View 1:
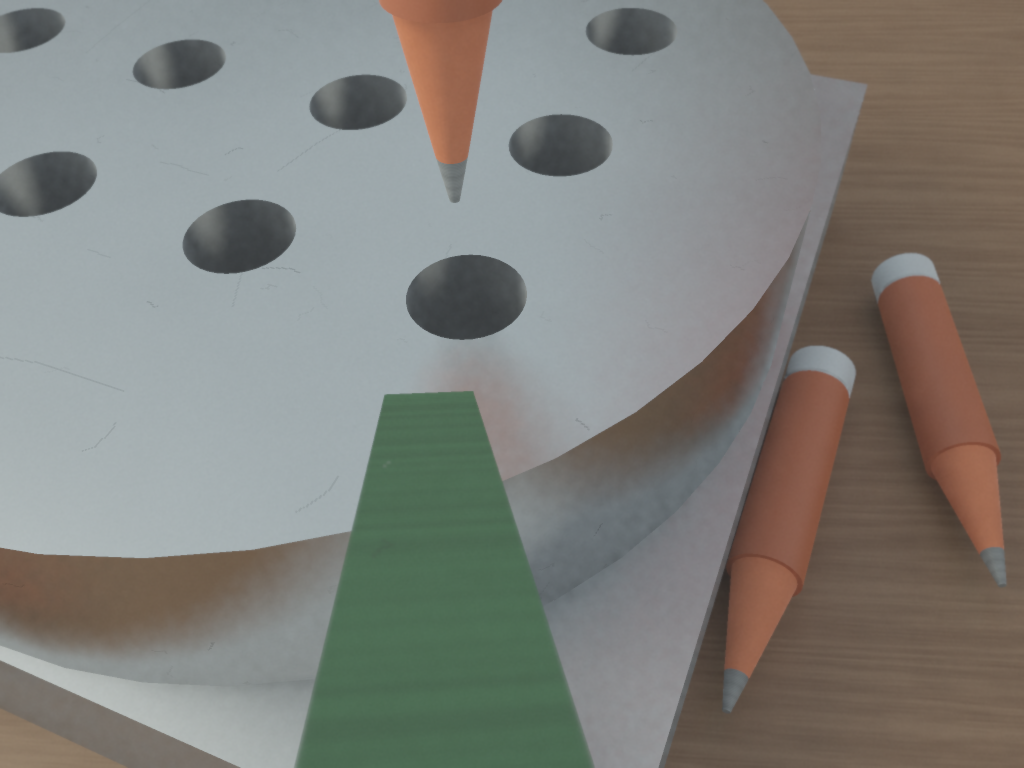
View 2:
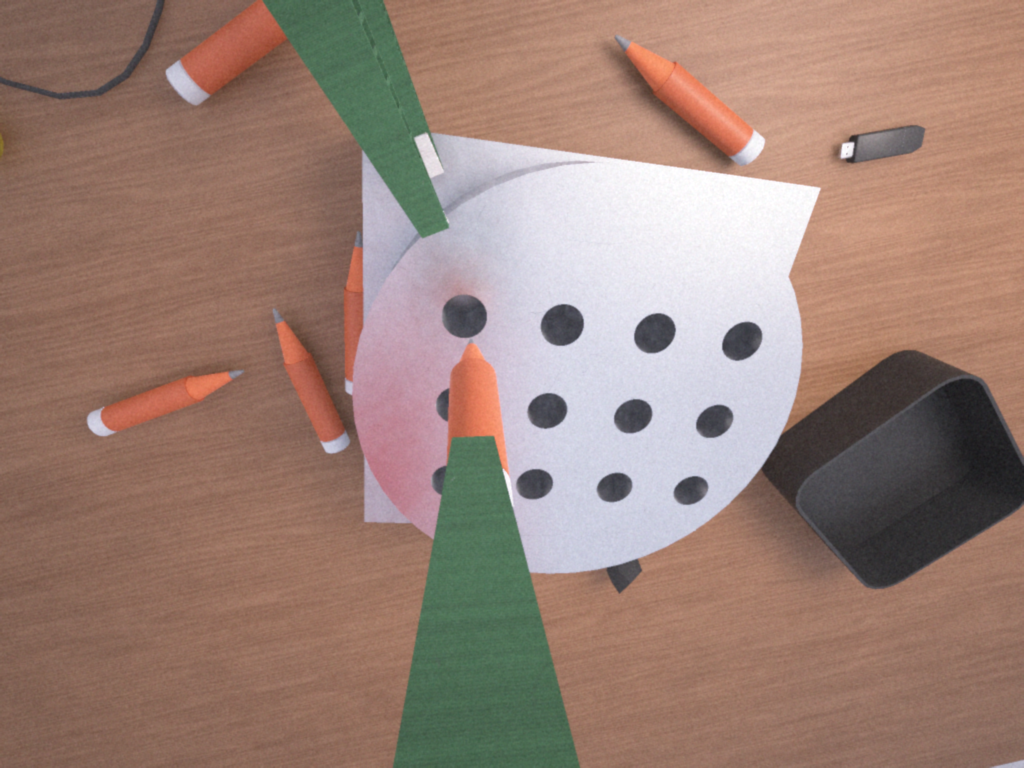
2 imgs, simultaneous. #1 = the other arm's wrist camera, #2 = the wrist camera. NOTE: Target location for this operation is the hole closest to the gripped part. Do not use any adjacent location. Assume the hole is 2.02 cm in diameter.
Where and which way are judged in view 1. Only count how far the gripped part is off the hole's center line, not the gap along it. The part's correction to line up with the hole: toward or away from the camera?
Toward
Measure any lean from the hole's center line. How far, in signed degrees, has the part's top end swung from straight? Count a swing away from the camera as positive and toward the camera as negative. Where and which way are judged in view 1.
+4°
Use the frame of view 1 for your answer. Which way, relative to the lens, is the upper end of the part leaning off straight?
Away from the lens
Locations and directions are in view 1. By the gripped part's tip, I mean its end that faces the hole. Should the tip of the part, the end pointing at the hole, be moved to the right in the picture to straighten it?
Yes
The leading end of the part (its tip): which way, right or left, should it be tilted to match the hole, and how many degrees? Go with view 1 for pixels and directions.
Right, 2°
